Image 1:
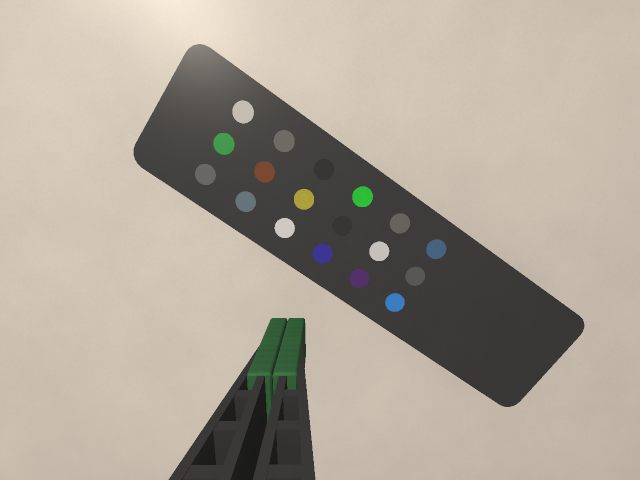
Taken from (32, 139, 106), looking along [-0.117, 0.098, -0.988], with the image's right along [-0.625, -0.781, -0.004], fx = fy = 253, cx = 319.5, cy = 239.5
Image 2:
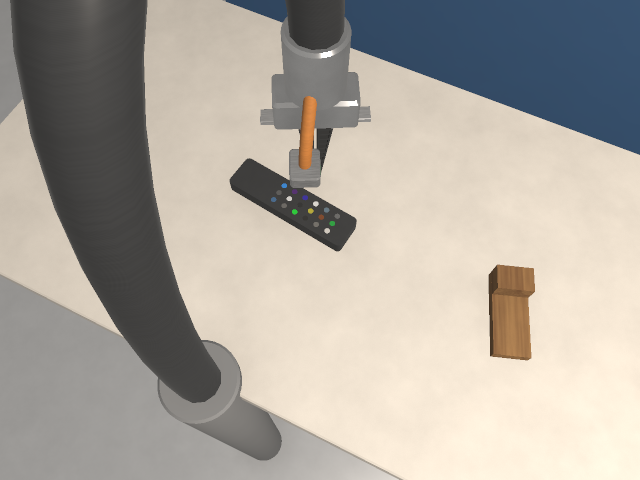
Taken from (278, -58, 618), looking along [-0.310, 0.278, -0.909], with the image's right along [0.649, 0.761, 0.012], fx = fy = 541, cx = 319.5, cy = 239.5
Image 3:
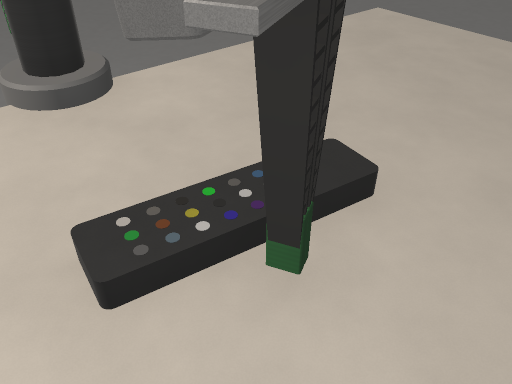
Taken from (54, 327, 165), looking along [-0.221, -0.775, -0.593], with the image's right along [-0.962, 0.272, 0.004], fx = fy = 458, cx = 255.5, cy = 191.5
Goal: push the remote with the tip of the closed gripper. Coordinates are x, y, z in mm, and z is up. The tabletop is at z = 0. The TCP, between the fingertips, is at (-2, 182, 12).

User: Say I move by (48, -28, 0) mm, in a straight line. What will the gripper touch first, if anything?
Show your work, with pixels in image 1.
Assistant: Path of the gripper's tip: (288, 337) to (262, 197)
Height above the table: 12 mm to 12 mm
After 22 mm, a finger hits the remote at (294, 268).
Answer: The remote

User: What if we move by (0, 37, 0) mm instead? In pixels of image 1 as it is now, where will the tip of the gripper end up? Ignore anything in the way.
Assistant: (220, 388)

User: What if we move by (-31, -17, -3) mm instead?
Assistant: (368, 363)
